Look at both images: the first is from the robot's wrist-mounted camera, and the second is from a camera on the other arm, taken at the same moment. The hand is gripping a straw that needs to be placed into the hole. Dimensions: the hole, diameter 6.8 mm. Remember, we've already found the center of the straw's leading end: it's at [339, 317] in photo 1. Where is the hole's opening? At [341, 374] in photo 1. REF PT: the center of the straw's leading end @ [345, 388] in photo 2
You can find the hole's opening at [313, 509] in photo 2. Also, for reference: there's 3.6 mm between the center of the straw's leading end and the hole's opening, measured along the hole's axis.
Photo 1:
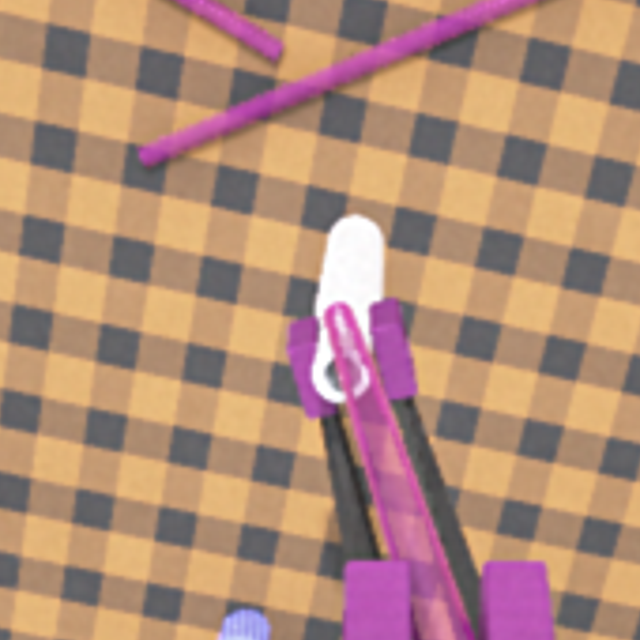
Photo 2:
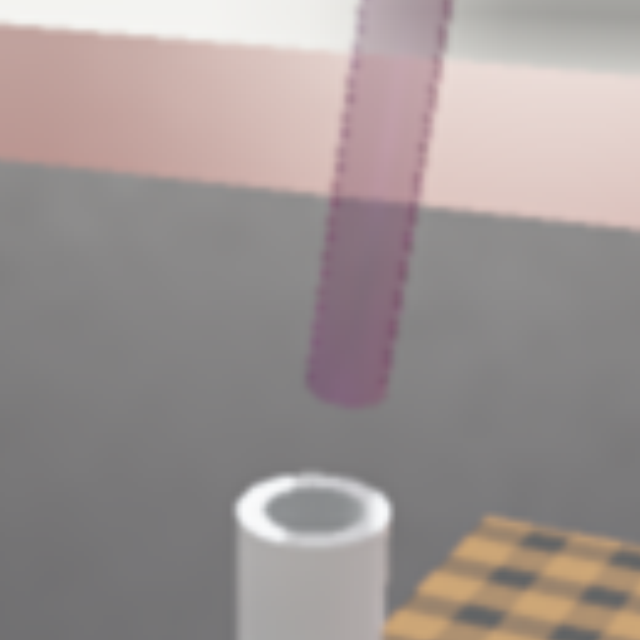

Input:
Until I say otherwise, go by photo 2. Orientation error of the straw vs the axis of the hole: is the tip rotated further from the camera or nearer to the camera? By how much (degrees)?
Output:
Further, 2°
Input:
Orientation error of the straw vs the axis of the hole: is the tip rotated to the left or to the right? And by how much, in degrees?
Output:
Left, 6°
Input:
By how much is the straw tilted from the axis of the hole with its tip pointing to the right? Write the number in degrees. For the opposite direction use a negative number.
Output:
-6
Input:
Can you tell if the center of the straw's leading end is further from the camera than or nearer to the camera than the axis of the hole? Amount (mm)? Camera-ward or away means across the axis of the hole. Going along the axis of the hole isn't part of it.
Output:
Further, 11 mm
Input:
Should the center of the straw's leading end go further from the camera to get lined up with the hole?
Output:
No
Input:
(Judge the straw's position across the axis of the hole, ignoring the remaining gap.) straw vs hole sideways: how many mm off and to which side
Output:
2 mm, right
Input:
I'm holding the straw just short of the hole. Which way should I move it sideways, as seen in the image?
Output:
Left.
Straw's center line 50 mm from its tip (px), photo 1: [368, 407]
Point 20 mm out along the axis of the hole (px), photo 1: [338, 409]
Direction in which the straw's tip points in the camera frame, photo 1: [-0.12, -0.44, 0.89]
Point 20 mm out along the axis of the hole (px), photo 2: [321, 200]
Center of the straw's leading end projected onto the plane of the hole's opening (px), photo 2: [343, 438]
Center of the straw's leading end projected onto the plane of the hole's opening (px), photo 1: [339, 312]
